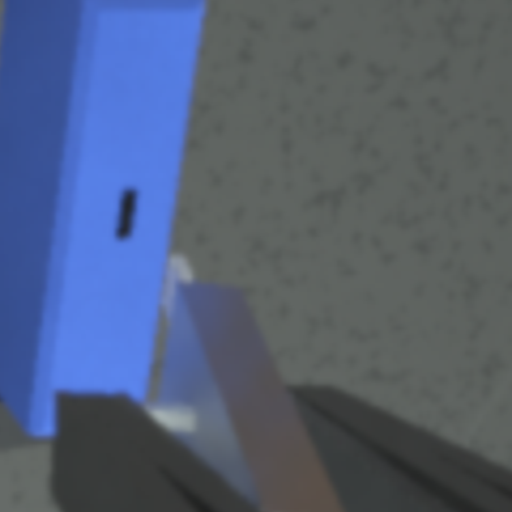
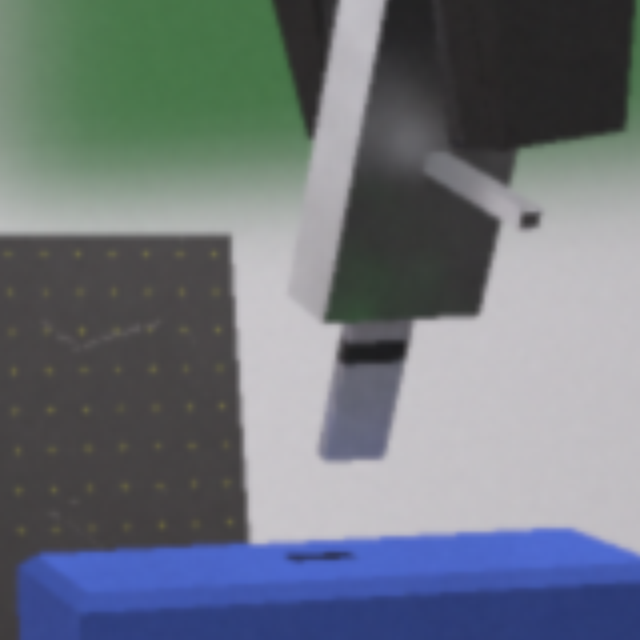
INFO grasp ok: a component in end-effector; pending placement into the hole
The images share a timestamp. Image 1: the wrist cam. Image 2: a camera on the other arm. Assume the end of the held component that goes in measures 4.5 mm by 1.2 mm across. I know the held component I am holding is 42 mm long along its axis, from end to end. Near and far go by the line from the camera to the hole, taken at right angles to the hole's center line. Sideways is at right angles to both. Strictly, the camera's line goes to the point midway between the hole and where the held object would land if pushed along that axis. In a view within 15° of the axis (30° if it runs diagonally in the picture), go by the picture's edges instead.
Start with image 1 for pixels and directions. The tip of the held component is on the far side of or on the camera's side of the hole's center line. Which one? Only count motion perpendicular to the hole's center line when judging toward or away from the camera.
Far side
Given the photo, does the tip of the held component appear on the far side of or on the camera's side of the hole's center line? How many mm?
Far side, 2.8 mm
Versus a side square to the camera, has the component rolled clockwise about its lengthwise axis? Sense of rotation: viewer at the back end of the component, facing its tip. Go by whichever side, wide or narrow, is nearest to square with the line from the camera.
Yes
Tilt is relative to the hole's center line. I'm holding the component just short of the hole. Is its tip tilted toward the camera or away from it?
Away from the camera.
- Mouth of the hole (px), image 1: (126, 214)
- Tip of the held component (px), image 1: (173, 280)
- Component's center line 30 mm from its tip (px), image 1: (250, 484)
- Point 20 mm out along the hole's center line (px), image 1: (252, 332)
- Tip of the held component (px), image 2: (350, 456)
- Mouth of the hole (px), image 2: (320, 556)
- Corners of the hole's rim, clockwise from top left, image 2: (280, 555), (347, 551), (360, 557), (292, 561)
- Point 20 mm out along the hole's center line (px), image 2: (323, 262)
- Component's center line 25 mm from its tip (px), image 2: (422, 110)
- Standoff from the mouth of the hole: 6.5 mm
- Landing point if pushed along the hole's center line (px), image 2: (349, 549)
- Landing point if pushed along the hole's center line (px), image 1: (136, 244)
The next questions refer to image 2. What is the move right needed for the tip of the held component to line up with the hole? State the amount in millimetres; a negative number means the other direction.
-1.8
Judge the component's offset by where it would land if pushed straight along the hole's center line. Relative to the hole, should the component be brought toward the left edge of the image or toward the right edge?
It should be brought toward the left edge.
